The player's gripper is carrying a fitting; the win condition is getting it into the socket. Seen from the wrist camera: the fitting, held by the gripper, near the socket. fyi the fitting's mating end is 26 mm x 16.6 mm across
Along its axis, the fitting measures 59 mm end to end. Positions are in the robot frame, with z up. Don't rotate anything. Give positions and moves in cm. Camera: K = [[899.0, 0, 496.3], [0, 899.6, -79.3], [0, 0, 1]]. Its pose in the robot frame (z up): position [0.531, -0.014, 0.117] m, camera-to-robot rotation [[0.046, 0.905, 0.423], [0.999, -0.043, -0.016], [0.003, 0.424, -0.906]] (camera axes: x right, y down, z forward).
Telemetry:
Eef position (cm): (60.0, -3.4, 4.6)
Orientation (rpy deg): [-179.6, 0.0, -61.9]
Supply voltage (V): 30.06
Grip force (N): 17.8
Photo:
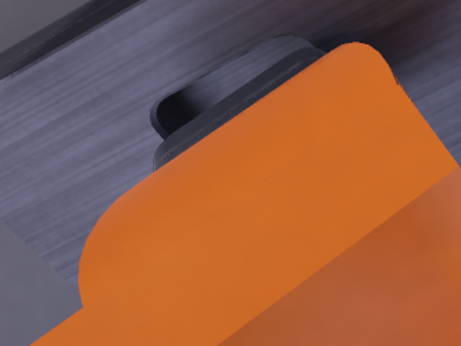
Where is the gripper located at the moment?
(60.0, -3.4, 4.6)
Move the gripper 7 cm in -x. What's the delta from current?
(-7.0, 0.0, 0.0)
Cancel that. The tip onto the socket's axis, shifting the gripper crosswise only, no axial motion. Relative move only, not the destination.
(0.0, -0.3, 0.0)
